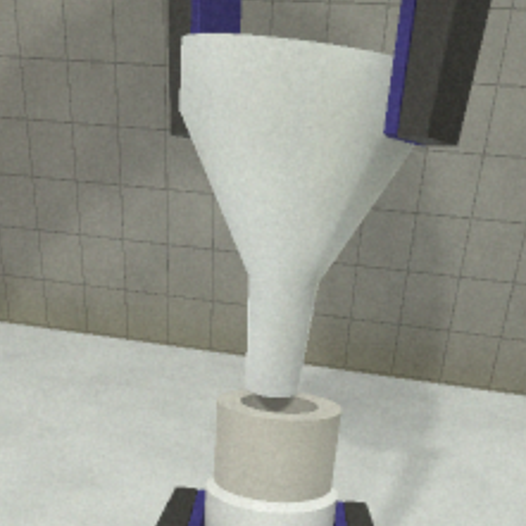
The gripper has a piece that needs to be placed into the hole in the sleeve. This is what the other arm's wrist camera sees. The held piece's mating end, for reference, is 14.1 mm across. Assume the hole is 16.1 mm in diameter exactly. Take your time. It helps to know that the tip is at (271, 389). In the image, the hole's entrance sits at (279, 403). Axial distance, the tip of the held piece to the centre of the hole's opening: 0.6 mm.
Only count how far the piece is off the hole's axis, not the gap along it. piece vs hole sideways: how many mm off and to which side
1.9 mm, left
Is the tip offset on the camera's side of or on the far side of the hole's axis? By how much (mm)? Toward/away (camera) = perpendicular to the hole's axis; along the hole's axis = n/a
9.6 mm to the far side
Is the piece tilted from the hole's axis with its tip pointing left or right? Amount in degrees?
1° left
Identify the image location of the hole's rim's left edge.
(240, 399)
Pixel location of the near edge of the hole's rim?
(279, 413)
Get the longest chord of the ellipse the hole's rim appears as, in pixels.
78
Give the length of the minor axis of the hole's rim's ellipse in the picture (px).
18
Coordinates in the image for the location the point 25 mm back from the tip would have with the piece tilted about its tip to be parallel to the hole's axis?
(282, 263)
